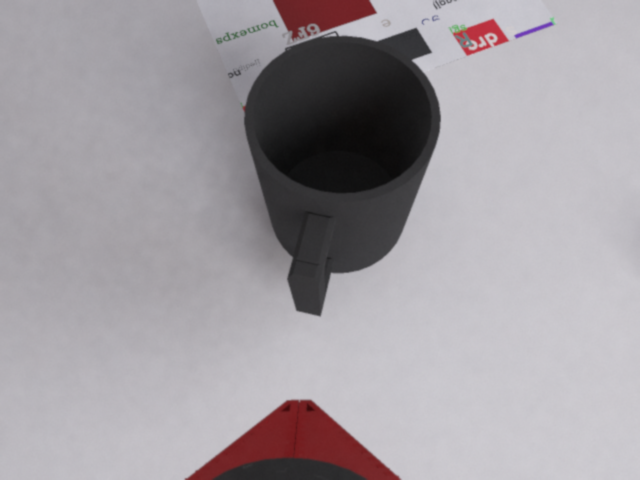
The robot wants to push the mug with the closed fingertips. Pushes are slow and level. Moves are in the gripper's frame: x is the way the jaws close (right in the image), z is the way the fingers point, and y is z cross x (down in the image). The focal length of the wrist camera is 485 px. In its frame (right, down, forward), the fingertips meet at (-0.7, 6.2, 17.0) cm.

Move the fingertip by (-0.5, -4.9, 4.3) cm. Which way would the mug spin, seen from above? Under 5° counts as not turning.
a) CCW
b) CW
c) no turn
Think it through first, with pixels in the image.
The push goes from (299, 415) to (287, 241).
In the image, it goes mostly up.
The center of mass is at (336, 186). Projected to the push's height, it's at (337, 156).
The push's line passes left of the center of mass.
Pushing up, left of the center of mass, turns it clockwise.
Answer: b
